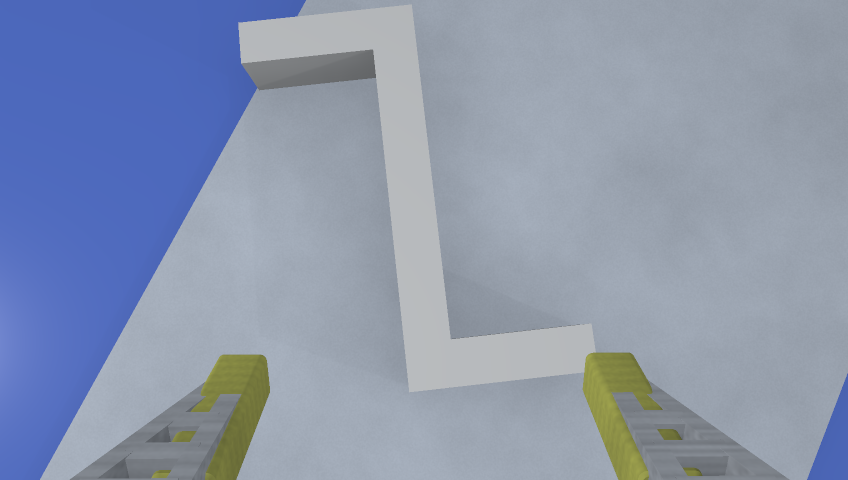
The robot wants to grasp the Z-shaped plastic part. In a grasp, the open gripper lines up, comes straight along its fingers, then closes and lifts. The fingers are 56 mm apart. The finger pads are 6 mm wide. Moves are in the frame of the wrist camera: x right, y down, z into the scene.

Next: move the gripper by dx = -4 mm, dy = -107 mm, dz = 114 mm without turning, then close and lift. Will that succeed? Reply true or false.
false

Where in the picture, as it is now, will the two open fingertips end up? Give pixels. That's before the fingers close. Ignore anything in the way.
[335, 7] and [492, 6]

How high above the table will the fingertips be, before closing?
49 mm

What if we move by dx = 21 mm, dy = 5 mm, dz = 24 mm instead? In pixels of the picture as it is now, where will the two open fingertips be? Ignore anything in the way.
[393, 372] and [652, 371]

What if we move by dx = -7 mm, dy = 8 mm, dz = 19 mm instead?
[258, 394] and [527, 393]

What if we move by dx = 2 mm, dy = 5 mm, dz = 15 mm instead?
[296, 380] and [573, 379]
